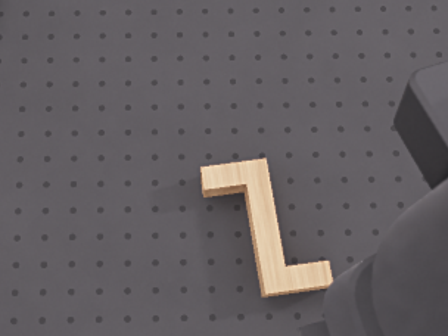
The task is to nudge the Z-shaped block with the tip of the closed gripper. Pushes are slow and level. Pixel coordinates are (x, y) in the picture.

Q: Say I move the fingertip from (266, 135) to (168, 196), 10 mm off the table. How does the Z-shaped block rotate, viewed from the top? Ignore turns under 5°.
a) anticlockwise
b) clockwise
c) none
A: a
